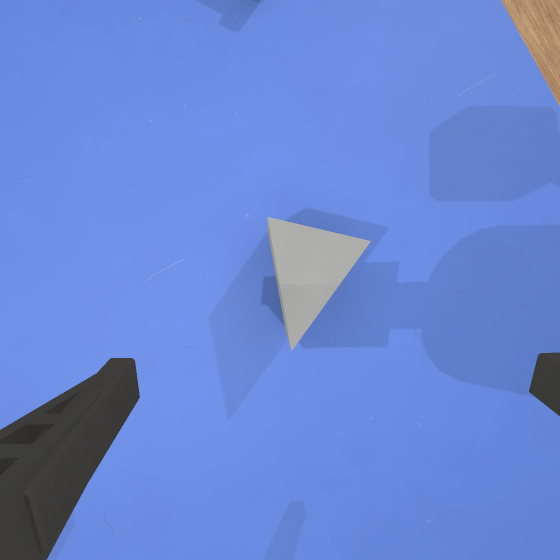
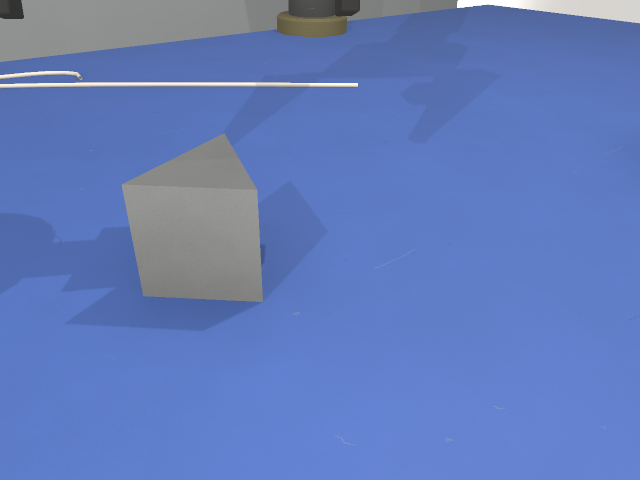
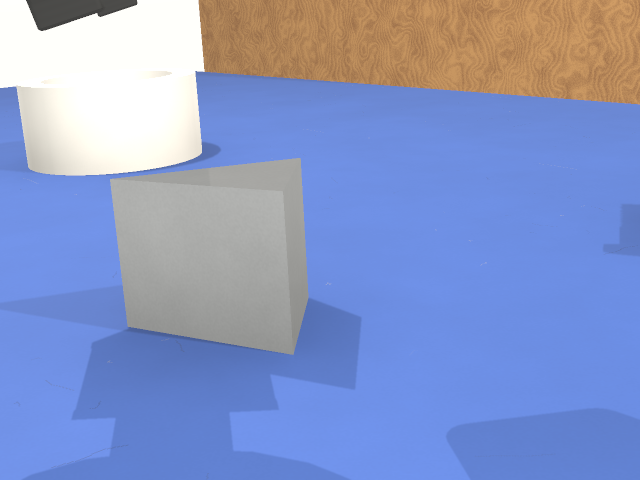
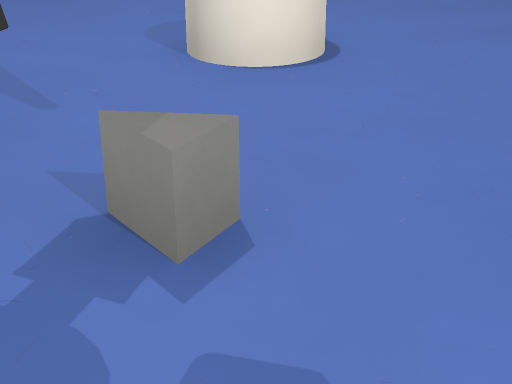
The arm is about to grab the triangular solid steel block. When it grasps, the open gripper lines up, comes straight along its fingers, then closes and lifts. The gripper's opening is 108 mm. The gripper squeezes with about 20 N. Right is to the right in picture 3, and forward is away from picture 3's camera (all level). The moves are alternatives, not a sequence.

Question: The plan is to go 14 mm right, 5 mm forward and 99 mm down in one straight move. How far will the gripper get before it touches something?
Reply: About 88 mm

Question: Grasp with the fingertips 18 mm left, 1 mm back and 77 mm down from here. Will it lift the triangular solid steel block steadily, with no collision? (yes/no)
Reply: no

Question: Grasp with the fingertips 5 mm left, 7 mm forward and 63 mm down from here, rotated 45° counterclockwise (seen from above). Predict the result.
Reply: A finger catches its edge, and pushes it aside.

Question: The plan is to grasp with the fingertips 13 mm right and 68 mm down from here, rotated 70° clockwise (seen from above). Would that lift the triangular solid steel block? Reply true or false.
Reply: true

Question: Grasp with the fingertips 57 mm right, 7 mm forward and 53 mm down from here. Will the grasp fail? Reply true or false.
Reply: true

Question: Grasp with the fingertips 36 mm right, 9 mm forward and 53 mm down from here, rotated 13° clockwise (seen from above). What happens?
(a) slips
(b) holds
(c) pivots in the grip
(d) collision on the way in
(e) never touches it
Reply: b

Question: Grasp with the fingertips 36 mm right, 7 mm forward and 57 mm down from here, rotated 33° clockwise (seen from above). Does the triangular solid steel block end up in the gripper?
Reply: Yes.

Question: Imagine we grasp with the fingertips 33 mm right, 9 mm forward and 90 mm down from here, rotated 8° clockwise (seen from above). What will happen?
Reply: A finger hits the table on the way in.

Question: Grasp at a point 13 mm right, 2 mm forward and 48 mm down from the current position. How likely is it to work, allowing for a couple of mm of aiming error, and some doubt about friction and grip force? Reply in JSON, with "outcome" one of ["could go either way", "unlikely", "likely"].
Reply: {"outcome": "could go either way"}

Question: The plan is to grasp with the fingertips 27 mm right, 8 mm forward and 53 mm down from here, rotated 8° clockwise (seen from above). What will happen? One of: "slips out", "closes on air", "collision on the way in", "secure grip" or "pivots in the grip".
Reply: secure grip

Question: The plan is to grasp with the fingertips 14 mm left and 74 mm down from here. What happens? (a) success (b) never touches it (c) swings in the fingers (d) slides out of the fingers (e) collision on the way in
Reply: b
